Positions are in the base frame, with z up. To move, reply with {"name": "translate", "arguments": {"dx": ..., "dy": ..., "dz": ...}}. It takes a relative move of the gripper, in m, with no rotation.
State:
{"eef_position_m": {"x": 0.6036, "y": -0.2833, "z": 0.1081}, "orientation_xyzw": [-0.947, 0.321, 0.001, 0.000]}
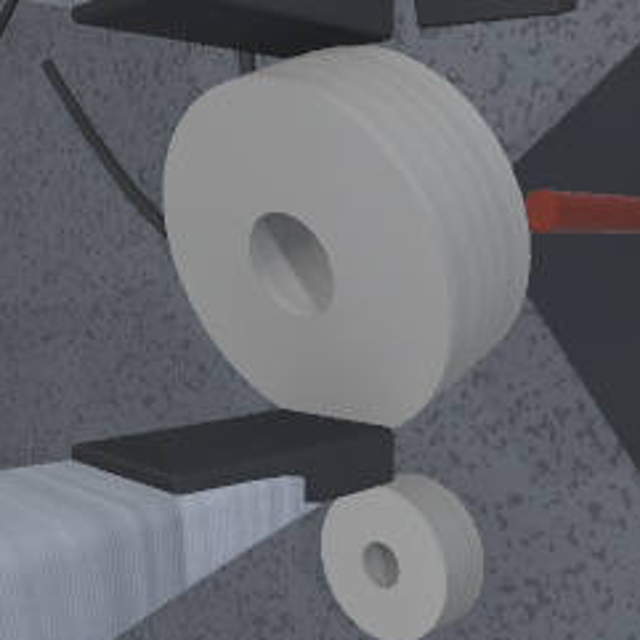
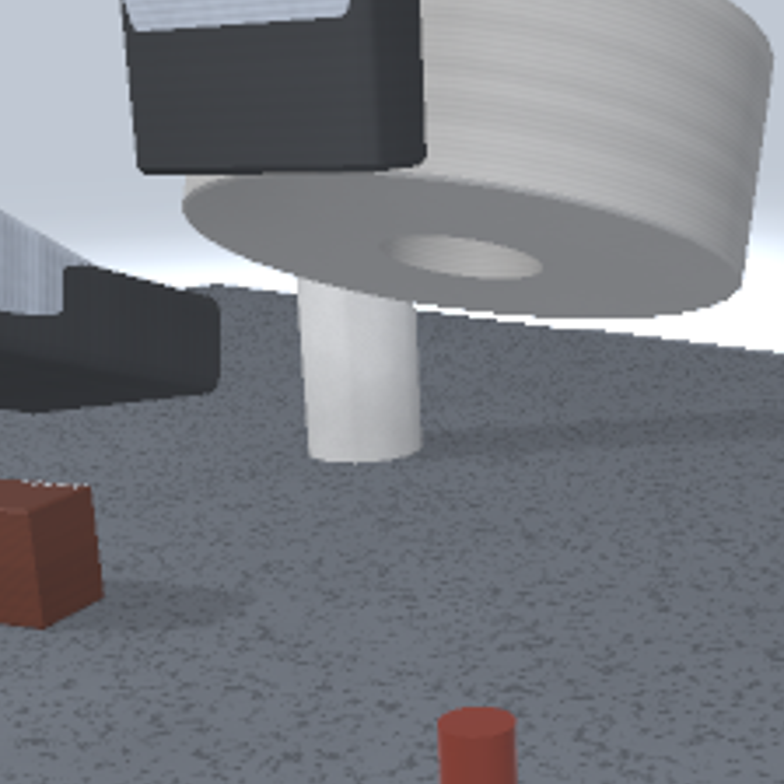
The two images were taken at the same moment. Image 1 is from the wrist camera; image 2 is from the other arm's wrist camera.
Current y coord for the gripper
-0.2833 m

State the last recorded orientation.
[-0.947, 0.321, 0.001, 0.000]

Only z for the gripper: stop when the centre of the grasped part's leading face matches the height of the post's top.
{"name": "translate", "arguments": {"dx": 0.0000, "dy": 0.0000, "dz": -0.0401}}
